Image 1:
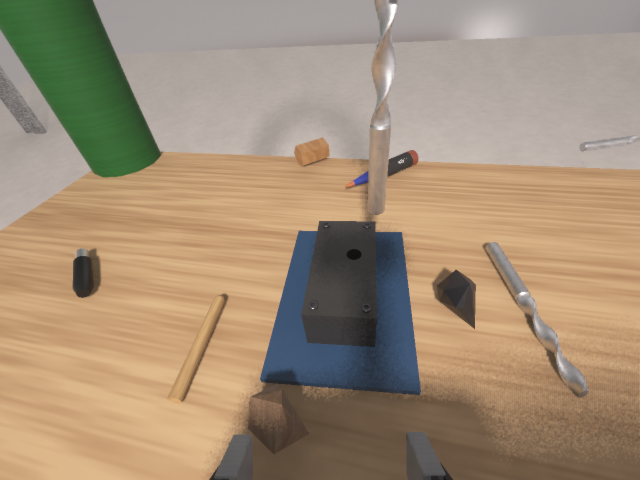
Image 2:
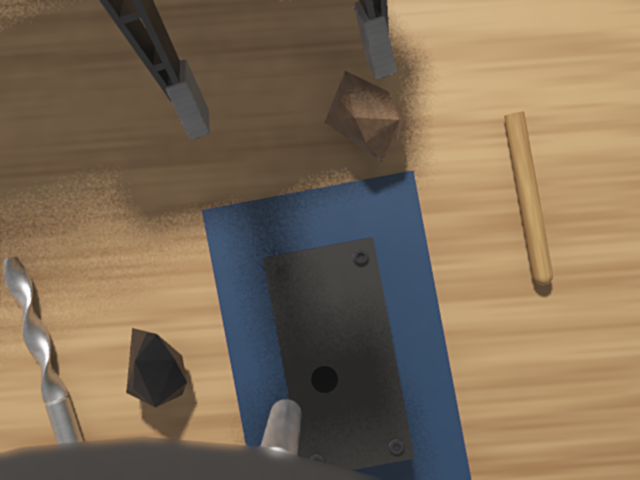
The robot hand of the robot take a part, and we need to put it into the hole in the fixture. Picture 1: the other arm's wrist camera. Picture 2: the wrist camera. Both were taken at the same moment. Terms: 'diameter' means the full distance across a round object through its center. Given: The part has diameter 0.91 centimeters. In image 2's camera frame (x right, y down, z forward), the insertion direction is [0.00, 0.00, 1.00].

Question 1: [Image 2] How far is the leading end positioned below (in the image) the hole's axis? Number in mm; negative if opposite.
3.3

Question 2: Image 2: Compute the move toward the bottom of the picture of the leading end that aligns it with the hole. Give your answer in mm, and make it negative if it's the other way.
-3.3

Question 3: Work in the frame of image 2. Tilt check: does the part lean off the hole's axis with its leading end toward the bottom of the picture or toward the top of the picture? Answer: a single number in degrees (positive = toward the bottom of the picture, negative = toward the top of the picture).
0

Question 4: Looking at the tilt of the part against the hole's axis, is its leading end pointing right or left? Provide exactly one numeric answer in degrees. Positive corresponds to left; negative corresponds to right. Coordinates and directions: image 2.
0

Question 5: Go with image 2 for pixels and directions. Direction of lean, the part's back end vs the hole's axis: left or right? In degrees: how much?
0°

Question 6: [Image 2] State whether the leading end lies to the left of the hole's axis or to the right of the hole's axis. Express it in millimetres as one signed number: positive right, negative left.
-11.5

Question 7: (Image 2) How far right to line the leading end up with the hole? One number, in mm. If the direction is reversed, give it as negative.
11.5
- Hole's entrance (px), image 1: [354, 254]
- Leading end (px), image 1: [376, 210]
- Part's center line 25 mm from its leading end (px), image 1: [378, 168]
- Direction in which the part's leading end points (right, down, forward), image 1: [0.07, 0.73, 0.68]
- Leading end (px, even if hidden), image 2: [286, 414]
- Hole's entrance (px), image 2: [324, 379]
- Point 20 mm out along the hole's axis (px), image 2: [325, 393]
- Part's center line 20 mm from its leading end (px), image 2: [282, 434]
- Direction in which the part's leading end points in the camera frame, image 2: [0.00, 0.00, 1.00]
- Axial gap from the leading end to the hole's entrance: 32.0 mm
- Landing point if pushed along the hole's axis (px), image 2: [290, 389]
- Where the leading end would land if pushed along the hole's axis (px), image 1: [373, 253]

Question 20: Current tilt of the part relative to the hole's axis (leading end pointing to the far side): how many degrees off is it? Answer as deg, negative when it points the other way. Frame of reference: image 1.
0
